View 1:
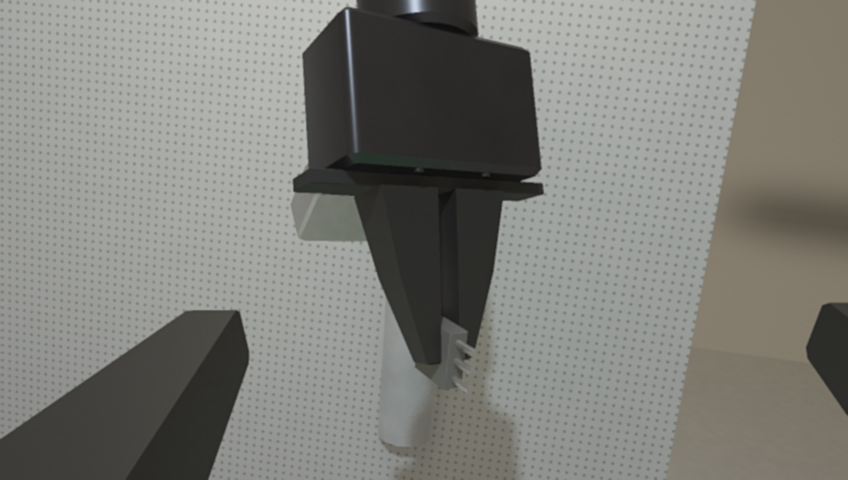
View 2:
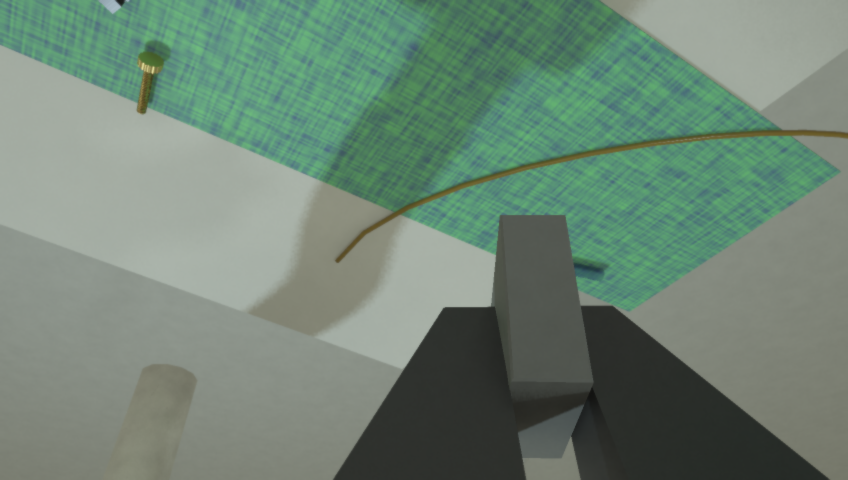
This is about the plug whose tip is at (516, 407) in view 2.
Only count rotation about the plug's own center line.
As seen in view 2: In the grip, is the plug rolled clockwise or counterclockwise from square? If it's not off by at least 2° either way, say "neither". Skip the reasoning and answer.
neither
